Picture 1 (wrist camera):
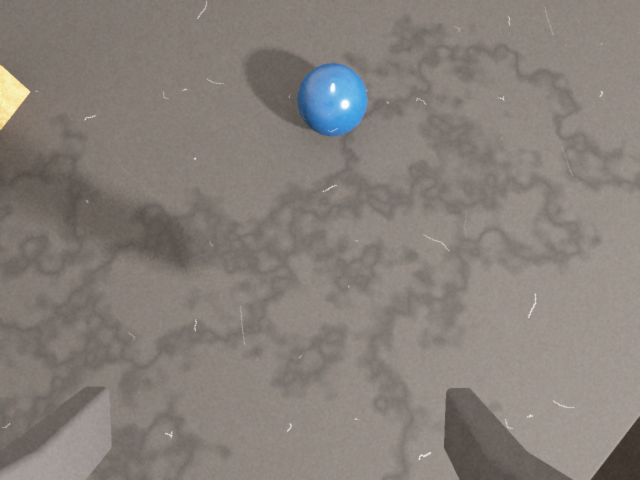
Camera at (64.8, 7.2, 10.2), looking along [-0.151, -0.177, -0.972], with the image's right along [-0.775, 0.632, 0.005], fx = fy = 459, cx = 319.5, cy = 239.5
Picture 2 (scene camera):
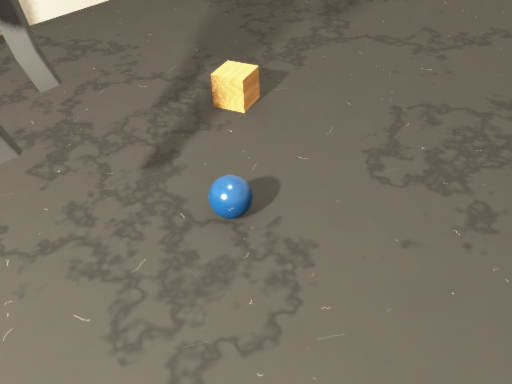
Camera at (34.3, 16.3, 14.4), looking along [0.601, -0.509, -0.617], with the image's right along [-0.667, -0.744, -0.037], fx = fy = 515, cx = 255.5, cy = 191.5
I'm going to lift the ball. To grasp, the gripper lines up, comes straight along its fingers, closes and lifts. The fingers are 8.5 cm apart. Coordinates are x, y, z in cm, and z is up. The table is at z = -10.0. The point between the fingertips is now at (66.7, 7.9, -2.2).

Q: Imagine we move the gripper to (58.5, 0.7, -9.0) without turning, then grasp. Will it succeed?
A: No
